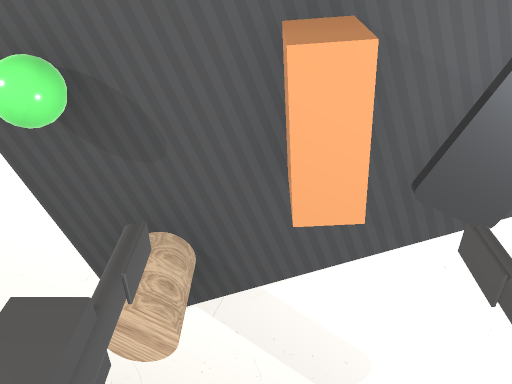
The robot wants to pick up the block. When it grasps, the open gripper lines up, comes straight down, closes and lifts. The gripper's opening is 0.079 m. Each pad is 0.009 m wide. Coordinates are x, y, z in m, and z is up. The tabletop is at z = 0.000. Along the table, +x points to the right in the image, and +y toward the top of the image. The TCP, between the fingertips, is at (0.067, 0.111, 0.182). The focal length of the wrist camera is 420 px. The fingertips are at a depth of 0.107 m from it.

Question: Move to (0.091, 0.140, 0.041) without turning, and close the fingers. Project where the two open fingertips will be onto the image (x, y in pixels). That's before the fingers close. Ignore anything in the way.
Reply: (254, 19) and (411, 18)

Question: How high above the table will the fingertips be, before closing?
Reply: 0.041 m

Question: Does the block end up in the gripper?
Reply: No.

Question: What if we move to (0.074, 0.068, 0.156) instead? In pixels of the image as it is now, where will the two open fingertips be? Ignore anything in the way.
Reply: (200, 285) and (419, 287)

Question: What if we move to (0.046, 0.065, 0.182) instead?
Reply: (101, 351) and (354, 353)

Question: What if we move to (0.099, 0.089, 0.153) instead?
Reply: (270, 235) and (504, 236)

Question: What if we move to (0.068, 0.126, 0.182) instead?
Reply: (142, 185) and (479, 186)

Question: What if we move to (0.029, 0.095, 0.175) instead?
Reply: (33, 265) and (304, 266)

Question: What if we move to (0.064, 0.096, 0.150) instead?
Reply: (167, 213) and (401, 213)
